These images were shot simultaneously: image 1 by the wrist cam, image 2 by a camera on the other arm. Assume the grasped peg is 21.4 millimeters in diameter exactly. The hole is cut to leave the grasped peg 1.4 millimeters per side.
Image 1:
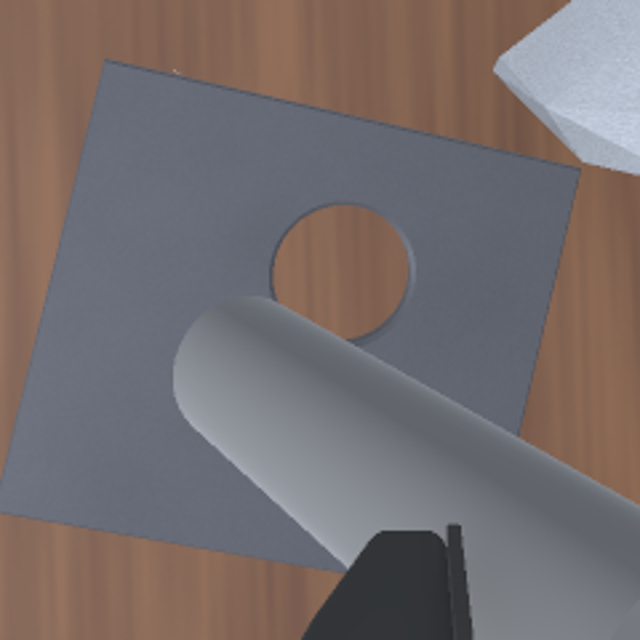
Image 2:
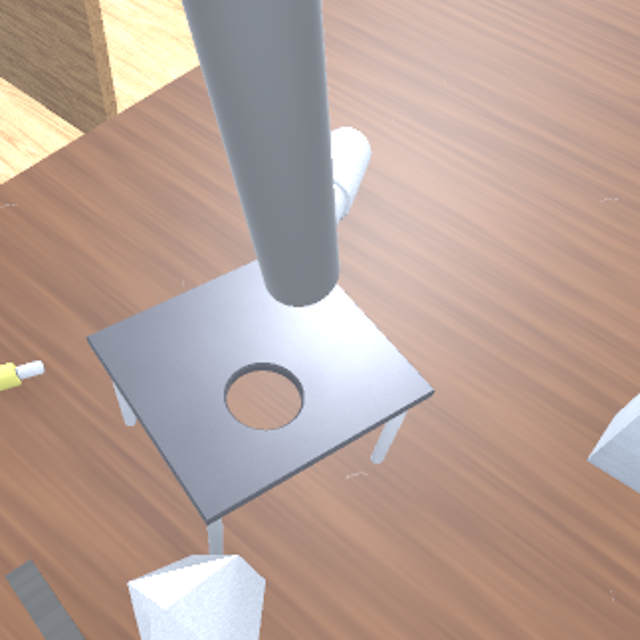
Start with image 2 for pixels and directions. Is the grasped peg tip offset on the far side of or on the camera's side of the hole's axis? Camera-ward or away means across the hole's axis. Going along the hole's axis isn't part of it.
far side
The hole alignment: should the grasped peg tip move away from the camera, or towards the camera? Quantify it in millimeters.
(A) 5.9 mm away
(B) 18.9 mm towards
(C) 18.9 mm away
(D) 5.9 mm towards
B
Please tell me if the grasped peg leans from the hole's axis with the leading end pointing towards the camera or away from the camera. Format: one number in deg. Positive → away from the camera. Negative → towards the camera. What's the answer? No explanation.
14
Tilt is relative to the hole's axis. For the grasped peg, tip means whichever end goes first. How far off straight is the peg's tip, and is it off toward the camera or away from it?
14°, away from the camera
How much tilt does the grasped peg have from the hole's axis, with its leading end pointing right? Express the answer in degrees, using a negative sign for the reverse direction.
11
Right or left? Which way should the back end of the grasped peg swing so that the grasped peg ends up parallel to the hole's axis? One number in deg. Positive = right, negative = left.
11
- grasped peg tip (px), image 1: [243, 368]
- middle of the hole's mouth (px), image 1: [343, 275]
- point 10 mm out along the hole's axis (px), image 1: [350, 287]
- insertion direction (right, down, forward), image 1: [-0.16, 0.00, 0.99]
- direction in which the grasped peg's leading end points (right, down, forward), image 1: [-0.45, -0.01, 0.89]
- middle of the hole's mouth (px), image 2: [264, 395]
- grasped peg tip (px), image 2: [301, 272]
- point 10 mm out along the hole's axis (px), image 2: [266, 377]
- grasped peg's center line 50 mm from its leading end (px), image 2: [276, 132]
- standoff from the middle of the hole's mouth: 34.9 mm
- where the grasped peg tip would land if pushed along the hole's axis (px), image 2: [289, 350]
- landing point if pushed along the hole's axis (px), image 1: [233, 314]
